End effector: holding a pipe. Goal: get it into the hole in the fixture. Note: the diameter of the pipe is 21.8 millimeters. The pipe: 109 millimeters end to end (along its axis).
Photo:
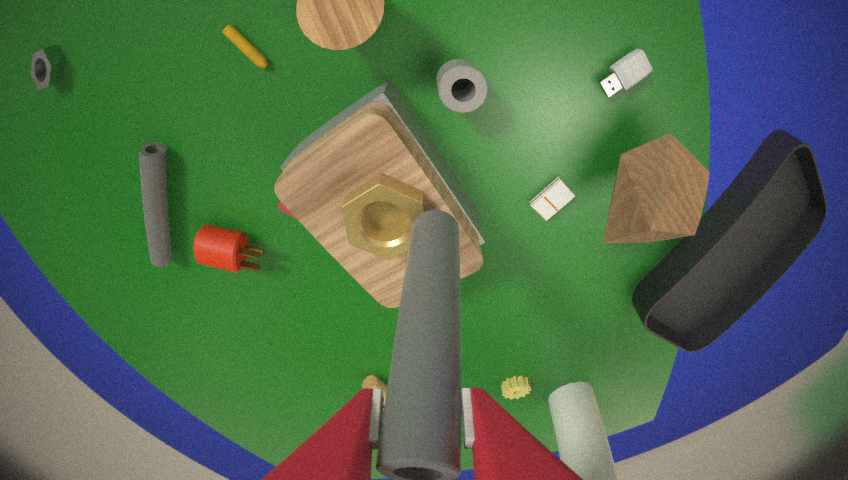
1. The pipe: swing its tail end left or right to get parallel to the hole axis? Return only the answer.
right
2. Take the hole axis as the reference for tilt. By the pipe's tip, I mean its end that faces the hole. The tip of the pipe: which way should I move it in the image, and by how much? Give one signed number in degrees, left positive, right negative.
3.6°
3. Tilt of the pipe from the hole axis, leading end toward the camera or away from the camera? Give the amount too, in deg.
toward, 0.4°
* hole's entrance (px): x=383, y=225
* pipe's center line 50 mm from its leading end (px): x=430, y=310
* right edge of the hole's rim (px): x=407, y=226
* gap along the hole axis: 2.5 mm
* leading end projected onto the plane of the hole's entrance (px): x=435, y=226
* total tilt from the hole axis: 3.6°
